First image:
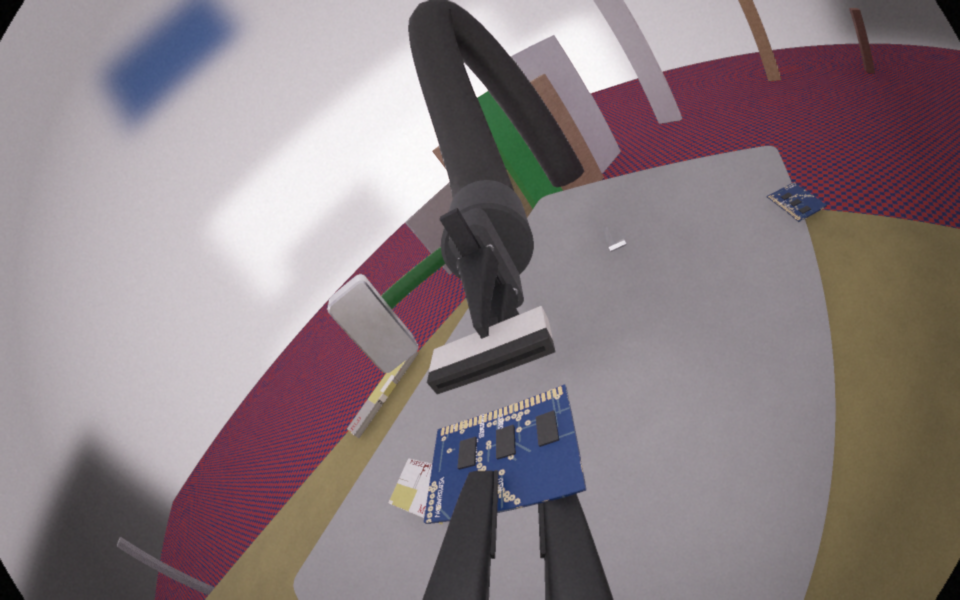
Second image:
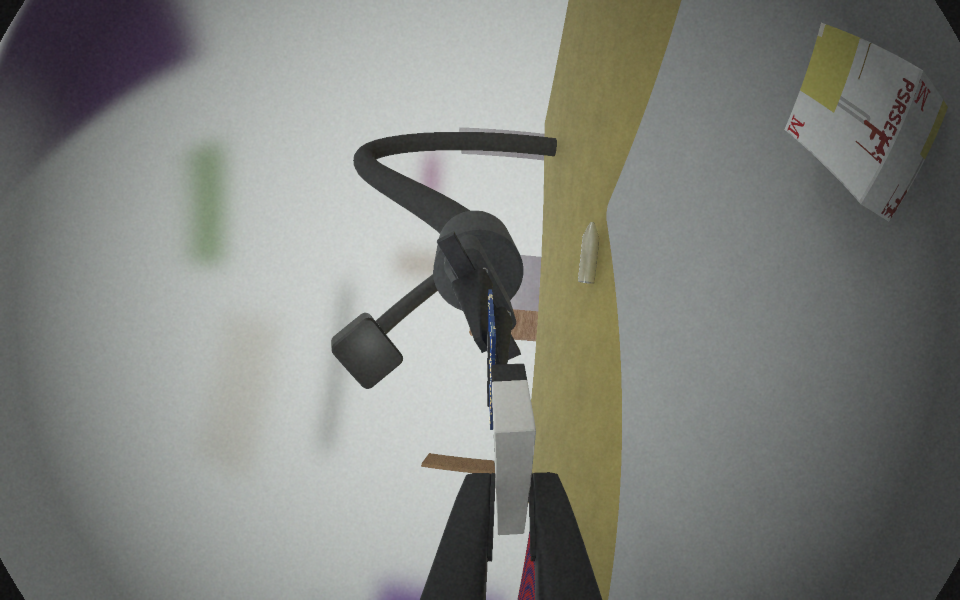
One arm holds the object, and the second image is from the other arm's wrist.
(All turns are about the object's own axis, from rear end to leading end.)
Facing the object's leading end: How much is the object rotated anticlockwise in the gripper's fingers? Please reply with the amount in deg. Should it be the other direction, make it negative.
-26
